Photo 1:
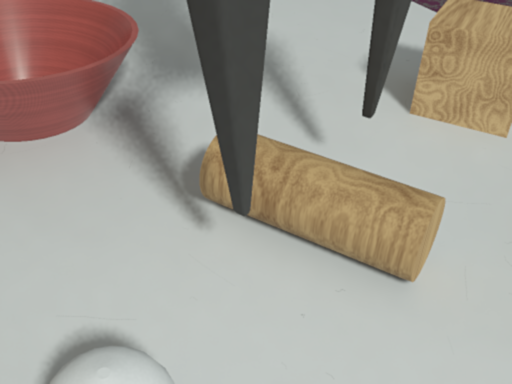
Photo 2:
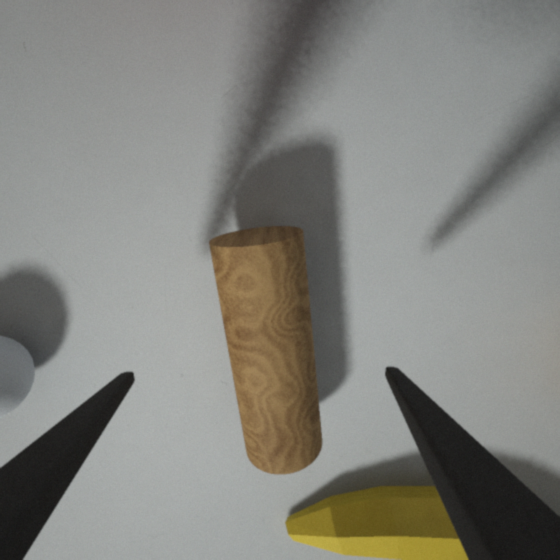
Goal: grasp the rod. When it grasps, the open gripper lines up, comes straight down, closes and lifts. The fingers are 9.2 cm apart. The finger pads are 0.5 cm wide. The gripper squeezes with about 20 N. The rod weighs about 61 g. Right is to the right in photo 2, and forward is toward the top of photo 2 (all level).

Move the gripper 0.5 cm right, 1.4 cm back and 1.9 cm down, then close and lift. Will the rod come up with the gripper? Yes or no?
Yes

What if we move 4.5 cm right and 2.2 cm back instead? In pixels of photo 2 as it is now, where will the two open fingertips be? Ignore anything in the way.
(257, 426) and (496, 422)

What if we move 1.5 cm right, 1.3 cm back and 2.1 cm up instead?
(159, 448) and (446, 443)

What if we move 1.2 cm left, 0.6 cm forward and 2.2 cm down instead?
(124, 333) and (343, 329)

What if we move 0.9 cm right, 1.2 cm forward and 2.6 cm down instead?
(175, 317) and (391, 312)

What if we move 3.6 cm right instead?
(232, 376) and (484, 372)

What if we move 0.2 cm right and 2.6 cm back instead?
(148, 434) and (384, 430)
